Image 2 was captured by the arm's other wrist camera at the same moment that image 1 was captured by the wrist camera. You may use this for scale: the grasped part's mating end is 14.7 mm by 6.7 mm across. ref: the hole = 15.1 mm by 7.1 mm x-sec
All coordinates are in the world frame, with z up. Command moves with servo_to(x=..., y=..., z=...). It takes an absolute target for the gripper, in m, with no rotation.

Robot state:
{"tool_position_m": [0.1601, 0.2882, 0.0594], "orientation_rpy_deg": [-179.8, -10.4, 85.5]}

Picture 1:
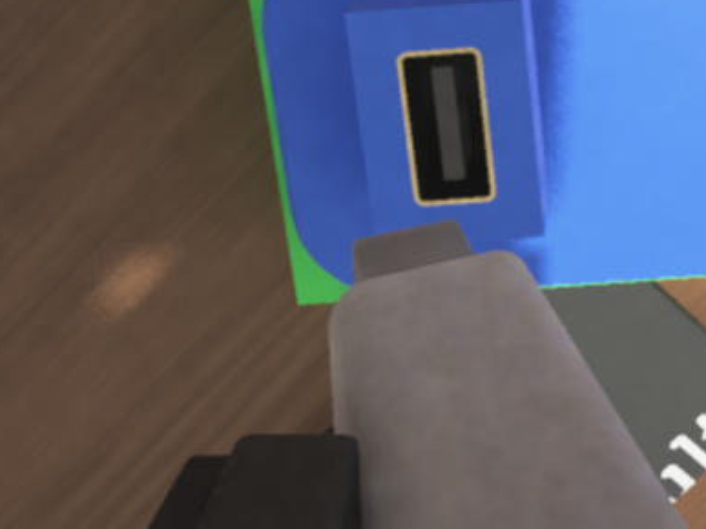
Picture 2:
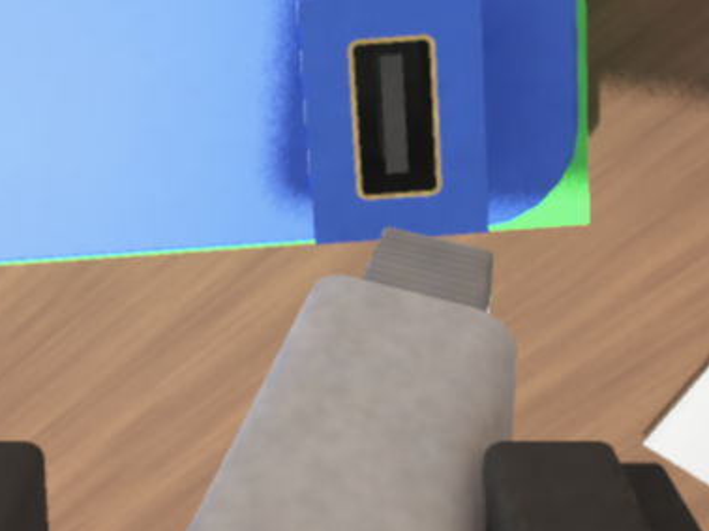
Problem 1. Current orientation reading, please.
[-179.8, -10.4, 85.5]

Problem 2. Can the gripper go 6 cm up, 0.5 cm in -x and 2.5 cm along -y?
servo_to(x=0.1551, y=0.2632, z=0.1194)
